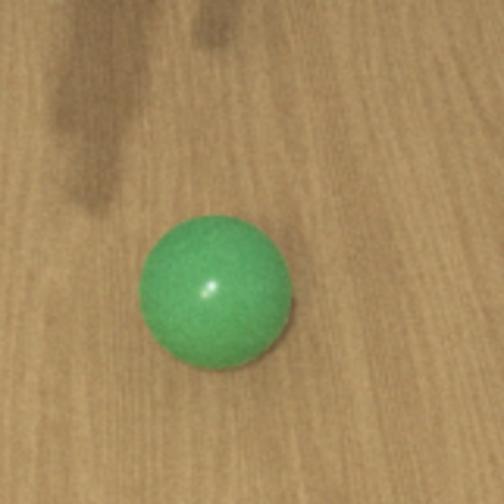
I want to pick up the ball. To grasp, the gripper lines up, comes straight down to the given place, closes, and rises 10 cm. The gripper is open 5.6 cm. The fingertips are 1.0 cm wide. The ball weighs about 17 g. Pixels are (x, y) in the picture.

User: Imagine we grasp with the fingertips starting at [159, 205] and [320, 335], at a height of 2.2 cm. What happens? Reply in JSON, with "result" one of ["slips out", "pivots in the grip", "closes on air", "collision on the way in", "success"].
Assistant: {"result": "success"}
